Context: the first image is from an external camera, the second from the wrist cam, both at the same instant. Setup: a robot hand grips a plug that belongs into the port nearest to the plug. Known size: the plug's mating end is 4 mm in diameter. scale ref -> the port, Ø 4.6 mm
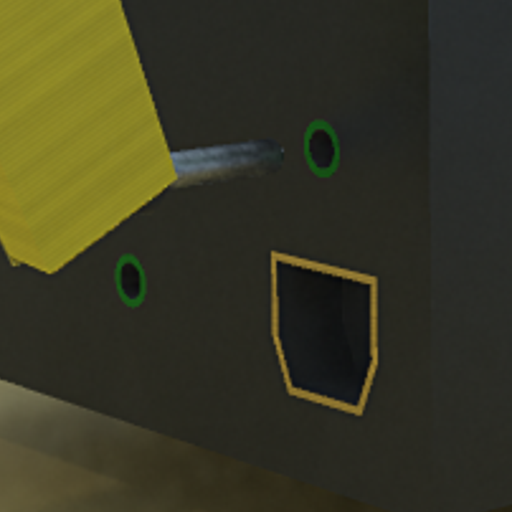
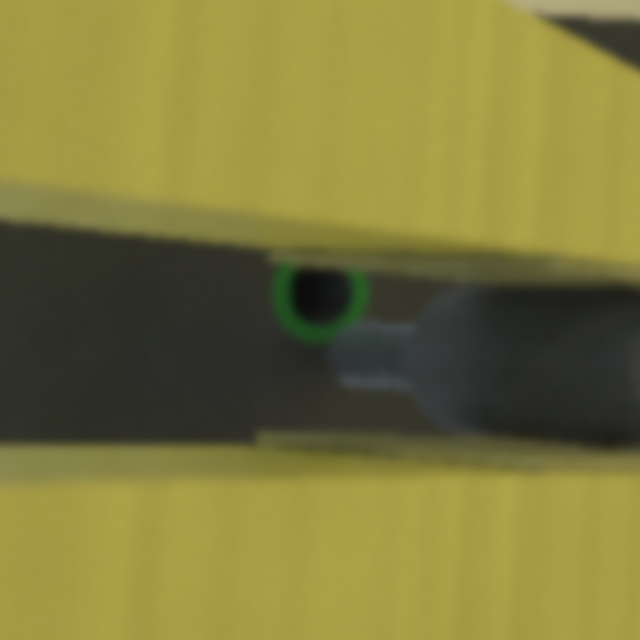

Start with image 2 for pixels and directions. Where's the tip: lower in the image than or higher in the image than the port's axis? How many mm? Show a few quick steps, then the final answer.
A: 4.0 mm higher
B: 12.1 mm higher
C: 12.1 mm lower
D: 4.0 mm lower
Tip at (353, 354), port at (320, 292)
Gap along the axis ≈ 3.4 mm
Pushed straight in, it lands at (333, 353)
Its miss has a component of 61.7 px down in the image
Scale that way ≈ 15.37 px/mm
Offset = 61.7 / 15.37 = 4.0 mm
So: D
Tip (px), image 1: (276, 155)
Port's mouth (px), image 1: (322, 148)
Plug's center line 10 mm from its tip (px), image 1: (203, 166)
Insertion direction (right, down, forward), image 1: [0.73, -0.07, 0.68]
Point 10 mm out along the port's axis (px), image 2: (381, 290)
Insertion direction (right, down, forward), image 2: [-0.52, 0.06, 0.85]
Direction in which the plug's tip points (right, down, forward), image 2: [-0.52, 0.06, 0.85]
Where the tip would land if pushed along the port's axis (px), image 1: (300, 151)
